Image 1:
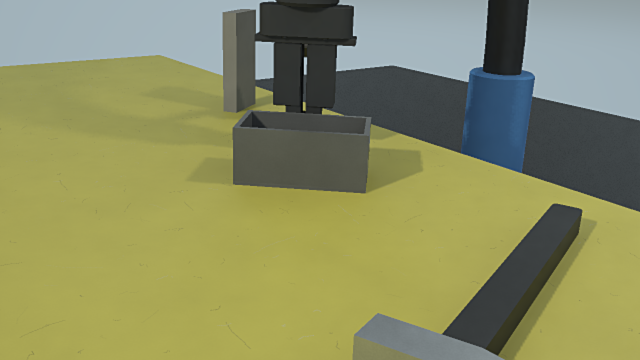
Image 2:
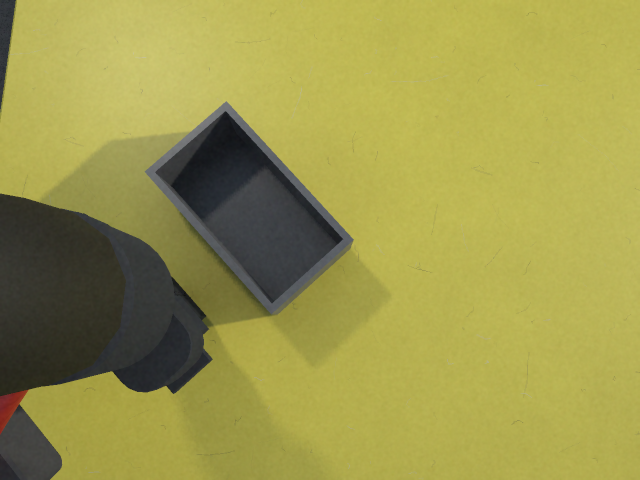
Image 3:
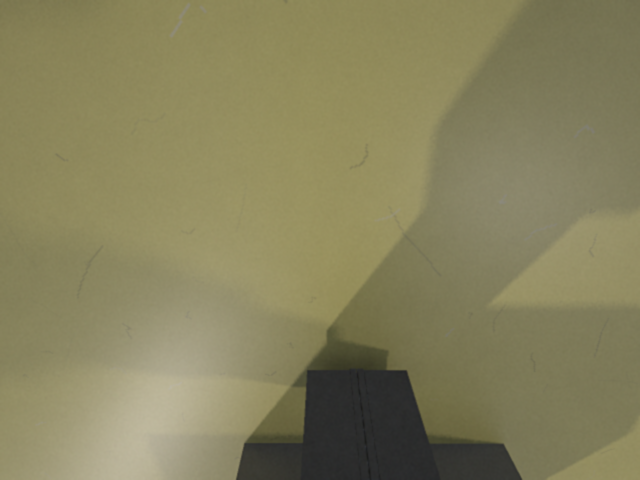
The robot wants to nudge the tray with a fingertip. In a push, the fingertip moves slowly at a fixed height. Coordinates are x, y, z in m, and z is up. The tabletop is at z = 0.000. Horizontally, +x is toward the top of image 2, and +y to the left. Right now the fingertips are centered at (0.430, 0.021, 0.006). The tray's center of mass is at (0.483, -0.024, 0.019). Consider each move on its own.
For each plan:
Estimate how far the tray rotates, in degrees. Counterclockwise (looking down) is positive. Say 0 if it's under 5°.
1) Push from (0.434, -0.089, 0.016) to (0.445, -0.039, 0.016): -13
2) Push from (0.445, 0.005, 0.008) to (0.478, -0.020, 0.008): 0
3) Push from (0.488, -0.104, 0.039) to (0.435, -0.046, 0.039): -40
